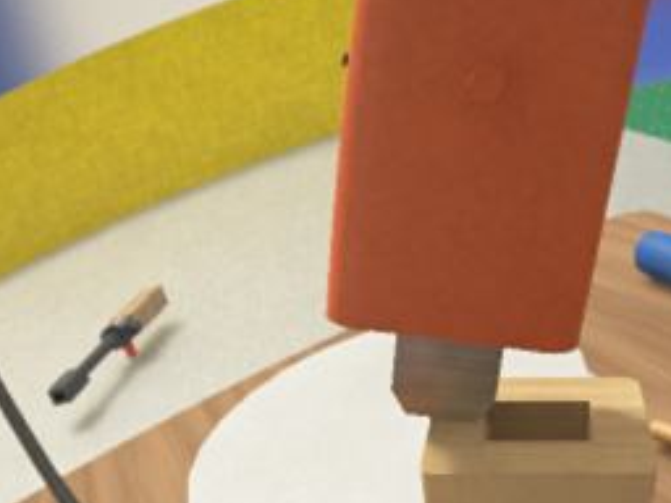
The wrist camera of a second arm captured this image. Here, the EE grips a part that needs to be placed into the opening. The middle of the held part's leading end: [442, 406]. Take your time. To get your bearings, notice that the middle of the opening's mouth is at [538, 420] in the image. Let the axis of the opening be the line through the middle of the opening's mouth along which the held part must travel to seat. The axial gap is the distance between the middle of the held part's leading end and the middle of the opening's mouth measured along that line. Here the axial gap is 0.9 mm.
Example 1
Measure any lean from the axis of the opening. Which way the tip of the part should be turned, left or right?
It should be turned to the right.
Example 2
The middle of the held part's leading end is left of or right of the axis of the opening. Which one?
left
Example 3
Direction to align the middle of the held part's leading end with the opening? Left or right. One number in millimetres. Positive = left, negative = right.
-7
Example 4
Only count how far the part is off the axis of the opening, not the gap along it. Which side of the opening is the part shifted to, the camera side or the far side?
The far side, 1 mm.
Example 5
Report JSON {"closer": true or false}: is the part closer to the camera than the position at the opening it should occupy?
{"closer": false}
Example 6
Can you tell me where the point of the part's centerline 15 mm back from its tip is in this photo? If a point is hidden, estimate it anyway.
[469, 206]
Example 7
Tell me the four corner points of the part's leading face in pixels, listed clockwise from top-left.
[410, 391], [476, 399], [475, 423], [405, 414]
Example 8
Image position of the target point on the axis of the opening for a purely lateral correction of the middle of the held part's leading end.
[538, 408]
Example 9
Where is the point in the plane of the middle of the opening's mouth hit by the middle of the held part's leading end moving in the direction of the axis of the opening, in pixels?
[442, 417]
